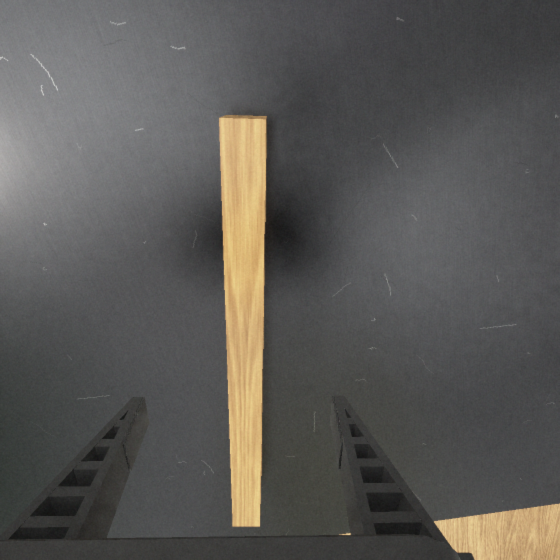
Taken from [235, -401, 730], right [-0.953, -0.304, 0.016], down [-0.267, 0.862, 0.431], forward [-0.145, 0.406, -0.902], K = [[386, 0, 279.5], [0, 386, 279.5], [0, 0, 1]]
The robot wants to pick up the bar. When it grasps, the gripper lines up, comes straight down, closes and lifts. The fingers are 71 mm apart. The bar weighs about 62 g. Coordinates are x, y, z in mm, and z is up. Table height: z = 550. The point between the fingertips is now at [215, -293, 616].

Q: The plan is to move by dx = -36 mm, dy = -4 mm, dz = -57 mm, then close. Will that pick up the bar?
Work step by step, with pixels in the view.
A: Open fingertips: [248, 340] and [382, 340]
Their height above the table: 9 mm
Way in: a finger hits the bar at [246, 347].
Answer: No
